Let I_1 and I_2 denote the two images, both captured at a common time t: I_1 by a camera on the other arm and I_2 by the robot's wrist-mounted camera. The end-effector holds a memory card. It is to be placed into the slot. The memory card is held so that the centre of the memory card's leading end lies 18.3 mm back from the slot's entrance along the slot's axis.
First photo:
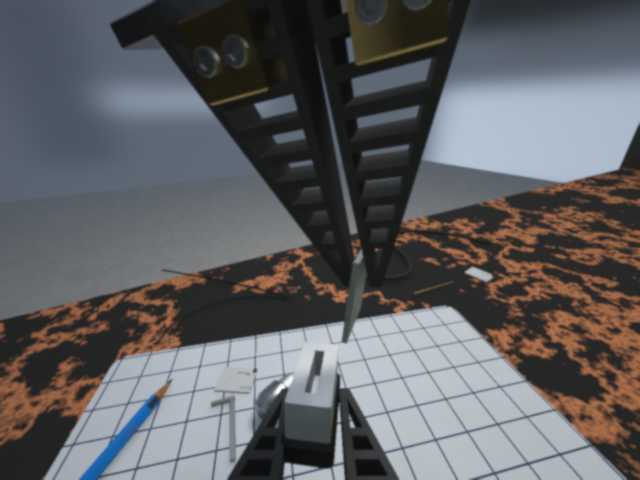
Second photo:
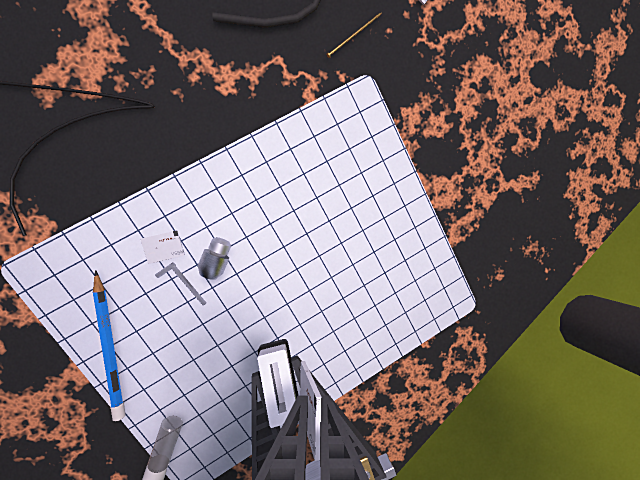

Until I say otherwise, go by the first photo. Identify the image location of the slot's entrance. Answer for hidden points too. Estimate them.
(315, 368)
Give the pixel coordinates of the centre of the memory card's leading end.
(351, 324)
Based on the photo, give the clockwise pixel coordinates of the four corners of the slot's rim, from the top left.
(315, 349), (324, 350), (316, 393), (304, 391)
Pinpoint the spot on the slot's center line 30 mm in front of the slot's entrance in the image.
(317, 298)
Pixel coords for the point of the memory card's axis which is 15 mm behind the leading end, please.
(357, 291)
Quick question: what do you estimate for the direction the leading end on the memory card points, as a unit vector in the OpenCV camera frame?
[-0.09, 0.93, 0.35]
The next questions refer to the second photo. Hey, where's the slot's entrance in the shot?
(278, 387)
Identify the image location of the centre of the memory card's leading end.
(302, 385)
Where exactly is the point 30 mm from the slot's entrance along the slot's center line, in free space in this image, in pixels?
(276, 413)
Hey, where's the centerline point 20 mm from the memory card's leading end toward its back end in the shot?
(311, 410)
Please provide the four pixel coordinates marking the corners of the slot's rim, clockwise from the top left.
(269, 364), (277, 362), (286, 411), (278, 413)
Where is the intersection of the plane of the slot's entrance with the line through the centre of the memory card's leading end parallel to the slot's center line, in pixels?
(300, 373)
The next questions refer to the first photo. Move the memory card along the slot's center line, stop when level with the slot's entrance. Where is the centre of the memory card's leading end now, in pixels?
(349, 365)
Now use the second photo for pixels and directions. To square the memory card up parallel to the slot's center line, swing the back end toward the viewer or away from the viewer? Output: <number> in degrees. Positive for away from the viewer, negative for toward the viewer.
-9
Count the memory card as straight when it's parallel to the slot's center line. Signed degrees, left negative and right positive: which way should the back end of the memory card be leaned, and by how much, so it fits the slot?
-7°
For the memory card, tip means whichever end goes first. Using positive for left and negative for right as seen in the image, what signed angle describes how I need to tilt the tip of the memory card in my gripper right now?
-7°
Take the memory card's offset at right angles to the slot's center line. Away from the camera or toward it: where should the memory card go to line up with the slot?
Away from it
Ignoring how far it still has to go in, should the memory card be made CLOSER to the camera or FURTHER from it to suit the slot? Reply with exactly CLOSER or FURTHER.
FURTHER
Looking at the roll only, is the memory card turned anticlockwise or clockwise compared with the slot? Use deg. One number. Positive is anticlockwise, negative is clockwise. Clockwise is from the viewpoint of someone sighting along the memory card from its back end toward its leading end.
-12
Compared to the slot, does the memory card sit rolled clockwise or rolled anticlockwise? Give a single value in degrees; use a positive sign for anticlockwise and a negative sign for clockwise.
-12
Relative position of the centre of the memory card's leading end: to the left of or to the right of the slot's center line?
Right
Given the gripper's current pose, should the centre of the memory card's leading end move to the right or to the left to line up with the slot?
Left
